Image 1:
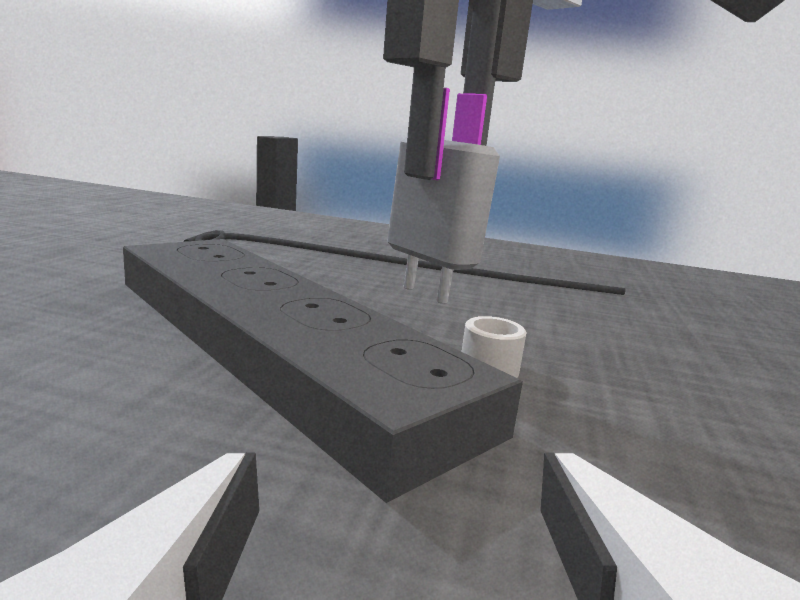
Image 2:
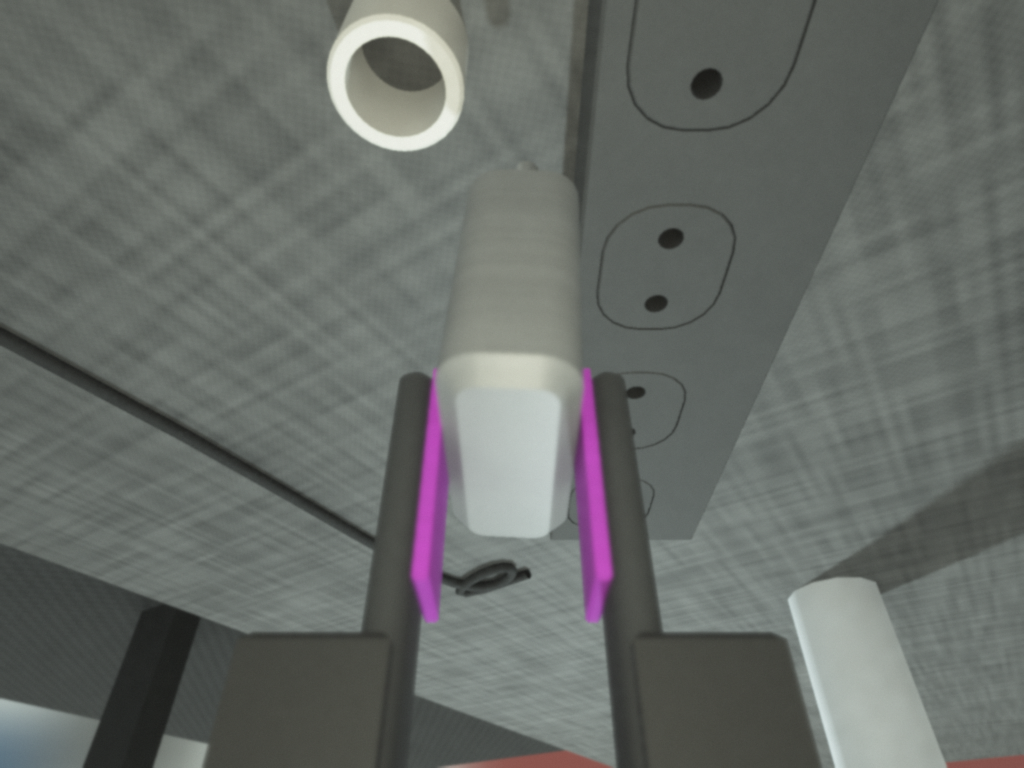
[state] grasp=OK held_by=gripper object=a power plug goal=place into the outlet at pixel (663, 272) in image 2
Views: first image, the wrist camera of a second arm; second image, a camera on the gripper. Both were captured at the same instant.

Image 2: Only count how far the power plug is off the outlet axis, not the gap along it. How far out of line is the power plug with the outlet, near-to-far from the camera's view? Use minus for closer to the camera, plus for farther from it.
-28 mm
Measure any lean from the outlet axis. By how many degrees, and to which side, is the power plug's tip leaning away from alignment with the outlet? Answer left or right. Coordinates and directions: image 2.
2.8 degrees, right
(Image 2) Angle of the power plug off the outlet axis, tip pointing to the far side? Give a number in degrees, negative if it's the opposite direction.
1.3
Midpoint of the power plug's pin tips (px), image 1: [424, 295]
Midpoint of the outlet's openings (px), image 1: [325, 312]
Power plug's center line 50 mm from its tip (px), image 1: [445, 167]
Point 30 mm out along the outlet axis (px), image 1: [329, 237]
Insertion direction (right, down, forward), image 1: [-0.09, 0.95, 0.31]
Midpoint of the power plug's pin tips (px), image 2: [525, 214]
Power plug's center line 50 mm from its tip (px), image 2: [512, 417]
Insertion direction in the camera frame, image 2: [0.00, -0.76, 0.65]
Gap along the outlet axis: 9 mm
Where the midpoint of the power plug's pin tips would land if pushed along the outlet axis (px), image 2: [525, 188]
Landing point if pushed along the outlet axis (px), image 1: [422, 316]
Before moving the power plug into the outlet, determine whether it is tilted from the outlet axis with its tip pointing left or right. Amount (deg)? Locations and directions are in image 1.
Left, 2.7°
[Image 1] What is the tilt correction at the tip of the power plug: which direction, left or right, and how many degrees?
Right, 2.7°
